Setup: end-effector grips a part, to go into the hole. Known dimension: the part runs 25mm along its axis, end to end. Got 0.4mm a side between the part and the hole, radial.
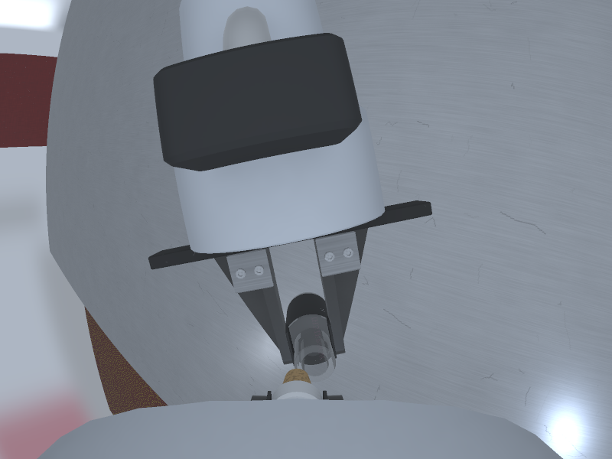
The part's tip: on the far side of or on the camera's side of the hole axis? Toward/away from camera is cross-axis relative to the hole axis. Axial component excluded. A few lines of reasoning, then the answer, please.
Tip at [296, 378], hole at [315, 364]
Gap along the axis ≈ 25.7 mm
Pushed straight in, it lands at [296, 352]
Its miss has a component of 13.4 px towards the camera
Scale that way ≈ 1.99 px/mm
Offset = 13.4 / 1.99 = 6.7 mm
Answer: Camera's side
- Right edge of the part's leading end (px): [308, 378]
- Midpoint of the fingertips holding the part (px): [297, 403]
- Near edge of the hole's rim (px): [314, 352]
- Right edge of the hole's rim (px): [328, 363]
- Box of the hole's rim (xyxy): [301, 352, 328, 376]
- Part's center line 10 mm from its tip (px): [297, 392]
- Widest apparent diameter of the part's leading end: 24 px
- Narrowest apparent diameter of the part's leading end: 20 px
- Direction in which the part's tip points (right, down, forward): [-0.03, -0.01, 1.00]
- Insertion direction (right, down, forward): [-0.03, -0.01, 1.00]
